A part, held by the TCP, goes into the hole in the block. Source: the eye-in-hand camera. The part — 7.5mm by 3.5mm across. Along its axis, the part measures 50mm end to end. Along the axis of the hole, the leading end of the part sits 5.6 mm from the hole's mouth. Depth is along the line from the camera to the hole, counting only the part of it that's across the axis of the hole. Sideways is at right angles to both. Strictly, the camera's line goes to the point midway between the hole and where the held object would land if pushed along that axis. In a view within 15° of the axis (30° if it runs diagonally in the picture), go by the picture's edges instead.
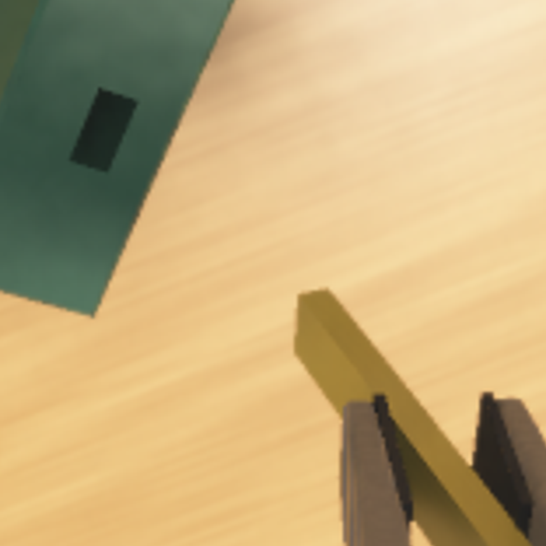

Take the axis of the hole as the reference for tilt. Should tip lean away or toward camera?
away
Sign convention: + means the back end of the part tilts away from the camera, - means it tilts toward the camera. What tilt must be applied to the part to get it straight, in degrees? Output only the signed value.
-8
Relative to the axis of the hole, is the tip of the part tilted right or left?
Left
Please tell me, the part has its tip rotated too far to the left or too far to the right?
Too far to the left.
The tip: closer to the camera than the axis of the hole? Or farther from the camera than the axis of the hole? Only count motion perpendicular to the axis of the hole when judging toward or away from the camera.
Farther
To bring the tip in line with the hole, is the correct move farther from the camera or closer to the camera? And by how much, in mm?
26 mm closer
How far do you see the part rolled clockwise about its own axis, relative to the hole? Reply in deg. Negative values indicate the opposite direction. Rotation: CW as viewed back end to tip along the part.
-24
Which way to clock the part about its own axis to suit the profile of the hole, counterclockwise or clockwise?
Clockwise
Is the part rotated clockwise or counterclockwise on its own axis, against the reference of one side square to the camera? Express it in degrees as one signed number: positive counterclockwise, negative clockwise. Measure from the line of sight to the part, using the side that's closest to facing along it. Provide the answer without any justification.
-33
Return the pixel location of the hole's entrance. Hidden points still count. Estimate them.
[103, 131]
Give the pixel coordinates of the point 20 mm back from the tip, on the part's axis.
[395, 432]
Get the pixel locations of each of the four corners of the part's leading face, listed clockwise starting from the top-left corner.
[299, 294], [322, 289], [317, 341], [296, 345]
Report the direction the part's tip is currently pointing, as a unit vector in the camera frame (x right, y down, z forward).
[-0.34, -0.60, 0.73]
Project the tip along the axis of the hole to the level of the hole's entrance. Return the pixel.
[296, 292]
